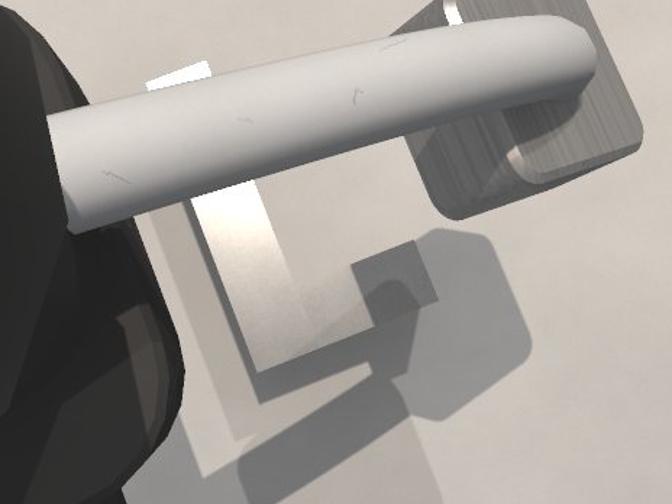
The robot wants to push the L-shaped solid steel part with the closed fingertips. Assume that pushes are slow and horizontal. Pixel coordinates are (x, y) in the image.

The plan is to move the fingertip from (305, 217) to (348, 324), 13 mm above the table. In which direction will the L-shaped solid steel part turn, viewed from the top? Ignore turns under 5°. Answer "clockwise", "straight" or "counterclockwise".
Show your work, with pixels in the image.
In the image, it goes mostly down.
The center of mass is at (269, 241).
The push's line passes right of the center of mass.
Pushing down, right of the center of mass, turns it clockwise.
Answer: clockwise
